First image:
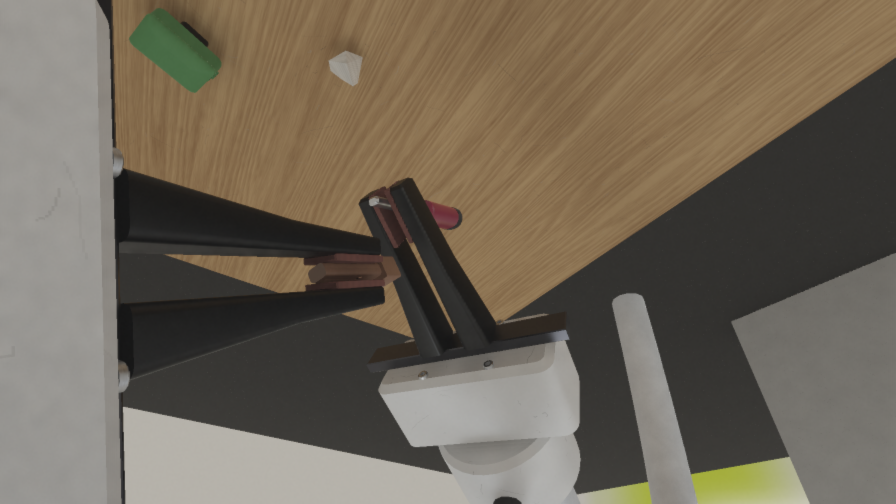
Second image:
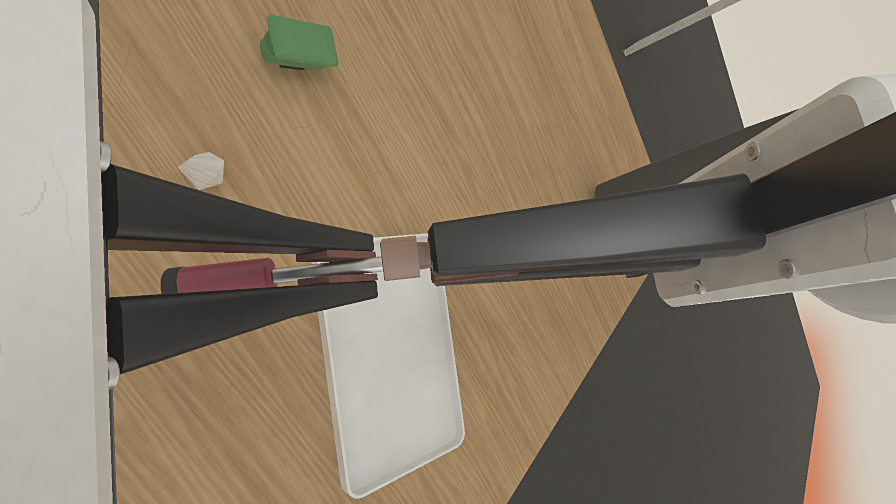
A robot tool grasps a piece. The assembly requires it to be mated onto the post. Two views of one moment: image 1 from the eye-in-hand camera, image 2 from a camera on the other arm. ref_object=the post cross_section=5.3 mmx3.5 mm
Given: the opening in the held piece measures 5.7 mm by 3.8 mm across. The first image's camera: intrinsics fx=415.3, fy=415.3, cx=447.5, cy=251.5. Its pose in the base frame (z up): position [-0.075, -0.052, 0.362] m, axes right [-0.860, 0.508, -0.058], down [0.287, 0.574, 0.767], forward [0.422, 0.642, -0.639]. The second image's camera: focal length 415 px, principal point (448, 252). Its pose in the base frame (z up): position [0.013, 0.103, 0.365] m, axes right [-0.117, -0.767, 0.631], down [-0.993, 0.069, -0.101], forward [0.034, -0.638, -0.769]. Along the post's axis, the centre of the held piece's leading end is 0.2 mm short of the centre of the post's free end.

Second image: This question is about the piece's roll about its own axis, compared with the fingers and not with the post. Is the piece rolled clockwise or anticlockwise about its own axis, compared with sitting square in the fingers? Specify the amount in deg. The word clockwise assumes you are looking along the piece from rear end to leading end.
22 deg anticlockwise

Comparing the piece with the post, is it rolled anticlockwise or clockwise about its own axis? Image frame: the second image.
Anticlockwise

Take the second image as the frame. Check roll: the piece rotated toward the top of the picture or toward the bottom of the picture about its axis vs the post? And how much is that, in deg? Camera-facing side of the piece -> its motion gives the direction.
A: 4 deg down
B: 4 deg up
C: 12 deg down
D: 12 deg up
C

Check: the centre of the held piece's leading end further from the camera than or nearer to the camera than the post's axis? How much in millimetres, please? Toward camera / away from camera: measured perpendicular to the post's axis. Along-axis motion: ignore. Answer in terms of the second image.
29.7 mm nearer

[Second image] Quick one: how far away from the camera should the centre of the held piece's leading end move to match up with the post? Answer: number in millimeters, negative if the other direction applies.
29.7

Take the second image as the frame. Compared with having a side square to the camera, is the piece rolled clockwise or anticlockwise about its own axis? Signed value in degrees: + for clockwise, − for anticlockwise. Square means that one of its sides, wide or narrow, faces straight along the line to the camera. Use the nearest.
-11

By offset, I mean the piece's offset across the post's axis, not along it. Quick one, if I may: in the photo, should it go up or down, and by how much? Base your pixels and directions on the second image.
Down, 1.3 mm

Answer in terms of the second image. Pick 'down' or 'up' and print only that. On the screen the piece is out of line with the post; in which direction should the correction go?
down

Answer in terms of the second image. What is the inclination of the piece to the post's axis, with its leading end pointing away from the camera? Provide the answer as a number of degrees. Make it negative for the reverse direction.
0
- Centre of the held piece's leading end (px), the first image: (387, 272)
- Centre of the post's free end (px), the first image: (372, 200)
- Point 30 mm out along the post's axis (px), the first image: (318, 188)
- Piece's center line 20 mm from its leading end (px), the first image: (354, 272)
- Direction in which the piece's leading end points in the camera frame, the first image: [0.44, 0.03, 0.90]
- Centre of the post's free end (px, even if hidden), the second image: (389, 263)
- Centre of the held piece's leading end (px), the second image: (382, 259)
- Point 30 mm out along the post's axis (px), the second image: (474, 253)
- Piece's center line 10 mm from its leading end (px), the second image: (419, 255)
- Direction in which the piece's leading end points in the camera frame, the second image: [-0.99, 0.10, -0.08]
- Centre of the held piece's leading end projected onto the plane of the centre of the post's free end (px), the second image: (382, 259)
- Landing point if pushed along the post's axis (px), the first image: (387, 272)

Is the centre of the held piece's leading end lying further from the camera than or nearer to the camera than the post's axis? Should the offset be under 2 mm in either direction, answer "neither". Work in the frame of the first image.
Nearer

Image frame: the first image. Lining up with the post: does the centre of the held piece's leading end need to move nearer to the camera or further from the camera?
Further
